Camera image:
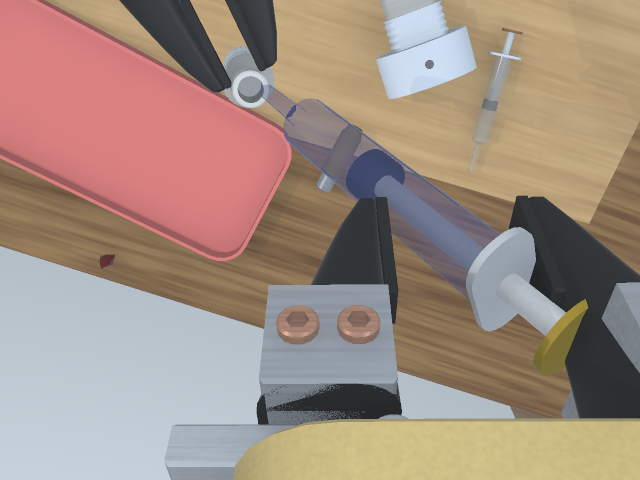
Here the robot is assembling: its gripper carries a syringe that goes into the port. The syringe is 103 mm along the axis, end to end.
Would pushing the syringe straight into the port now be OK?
Not yet. Swing the syringe's back end 26° left and 18° up in the image, pivoting on its tip. Move the syringe 4.1 mm left. Then push it straight in.

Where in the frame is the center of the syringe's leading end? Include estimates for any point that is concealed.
(266, 91)

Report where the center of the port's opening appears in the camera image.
(250, 89)

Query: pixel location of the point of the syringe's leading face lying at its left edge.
(259, 92)

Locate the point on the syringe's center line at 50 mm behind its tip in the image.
(377, 180)

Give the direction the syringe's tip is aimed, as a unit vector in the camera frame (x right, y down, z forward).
[-0.55, -0.55, 0.63]

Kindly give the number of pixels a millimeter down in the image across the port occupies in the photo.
3.7

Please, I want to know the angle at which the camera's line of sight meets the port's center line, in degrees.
6°

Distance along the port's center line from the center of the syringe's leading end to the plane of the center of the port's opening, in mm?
Hard to tell when looking along the axis: about 0 to 18 mm. A look from the side would settle it.

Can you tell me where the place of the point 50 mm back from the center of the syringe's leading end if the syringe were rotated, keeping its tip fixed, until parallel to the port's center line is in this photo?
(280, 116)
